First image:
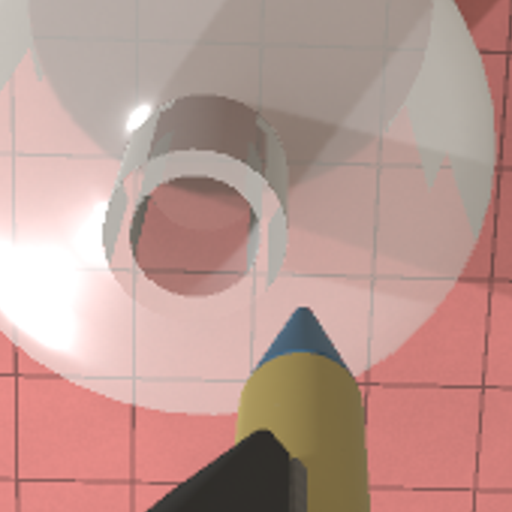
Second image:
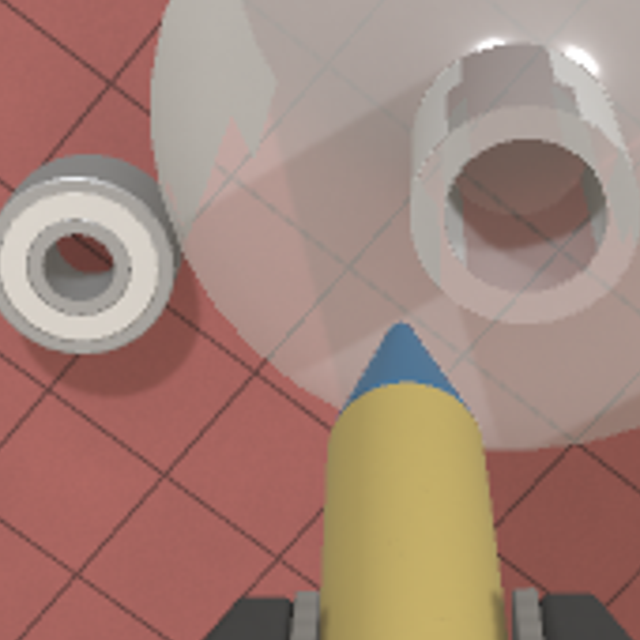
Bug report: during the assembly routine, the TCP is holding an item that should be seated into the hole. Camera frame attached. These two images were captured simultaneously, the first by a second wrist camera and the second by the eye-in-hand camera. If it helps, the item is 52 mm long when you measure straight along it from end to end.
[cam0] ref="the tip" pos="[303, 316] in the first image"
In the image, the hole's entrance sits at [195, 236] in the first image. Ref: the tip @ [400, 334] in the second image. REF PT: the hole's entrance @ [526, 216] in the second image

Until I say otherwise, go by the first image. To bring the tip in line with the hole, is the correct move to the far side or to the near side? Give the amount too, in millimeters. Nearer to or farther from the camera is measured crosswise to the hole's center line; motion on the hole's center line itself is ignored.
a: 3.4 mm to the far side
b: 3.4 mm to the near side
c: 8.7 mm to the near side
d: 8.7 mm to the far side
b
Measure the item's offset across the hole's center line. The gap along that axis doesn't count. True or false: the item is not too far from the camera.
False
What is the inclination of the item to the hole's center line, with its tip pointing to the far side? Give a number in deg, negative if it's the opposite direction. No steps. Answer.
+2
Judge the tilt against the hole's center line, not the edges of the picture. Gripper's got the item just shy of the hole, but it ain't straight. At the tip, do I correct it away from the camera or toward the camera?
Toward
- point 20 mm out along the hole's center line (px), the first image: [179, 337]
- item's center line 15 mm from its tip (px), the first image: [301, 398]
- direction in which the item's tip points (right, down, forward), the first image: [0.00, -0.21, 0.98]
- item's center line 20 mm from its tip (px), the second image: [406, 481]
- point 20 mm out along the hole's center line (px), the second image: [542, 332]
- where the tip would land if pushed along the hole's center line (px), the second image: [402, 285]
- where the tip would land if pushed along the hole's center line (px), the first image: [302, 274]
